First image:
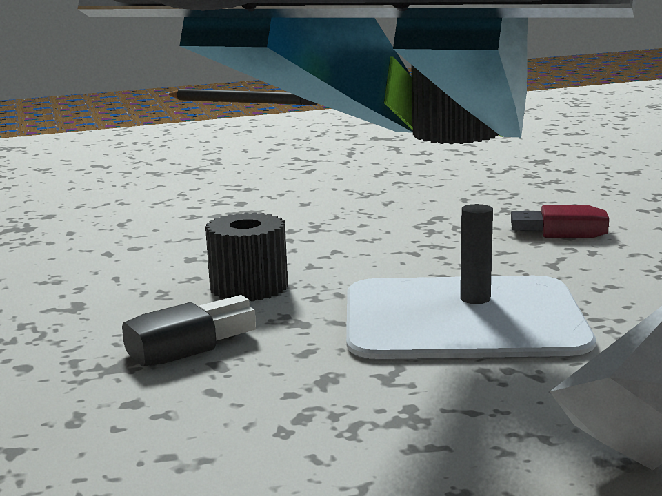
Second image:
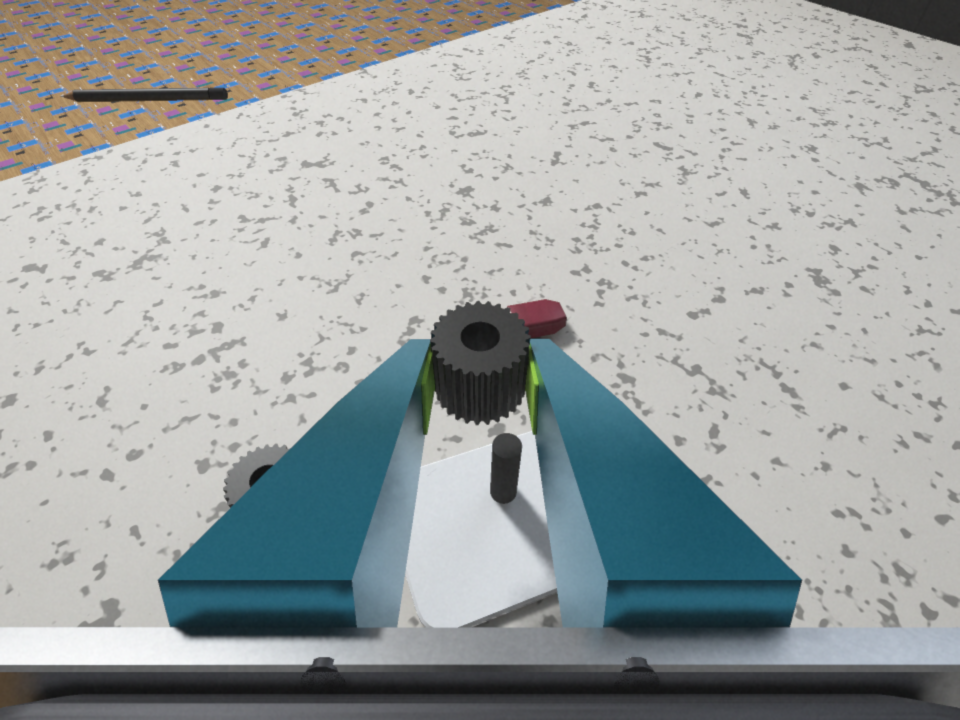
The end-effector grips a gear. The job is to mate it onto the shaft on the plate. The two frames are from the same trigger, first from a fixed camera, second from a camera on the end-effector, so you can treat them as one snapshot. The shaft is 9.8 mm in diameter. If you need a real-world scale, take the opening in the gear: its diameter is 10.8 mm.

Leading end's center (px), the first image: [455, 133]
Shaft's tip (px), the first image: [477, 208]
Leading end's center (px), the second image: [480, 387]
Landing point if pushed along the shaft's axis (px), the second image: [479, 429]
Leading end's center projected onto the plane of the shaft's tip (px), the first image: [455, 200]
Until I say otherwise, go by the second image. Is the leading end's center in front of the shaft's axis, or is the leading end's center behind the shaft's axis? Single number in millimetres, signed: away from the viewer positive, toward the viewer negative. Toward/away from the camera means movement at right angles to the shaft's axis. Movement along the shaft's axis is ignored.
5.8
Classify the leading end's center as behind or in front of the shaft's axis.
Behind
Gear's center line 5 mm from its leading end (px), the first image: [455, 117]
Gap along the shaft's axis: 22.1 mm
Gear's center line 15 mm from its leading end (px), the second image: [480, 355]
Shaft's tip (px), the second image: [507, 445]
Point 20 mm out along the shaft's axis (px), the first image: [478, 145]
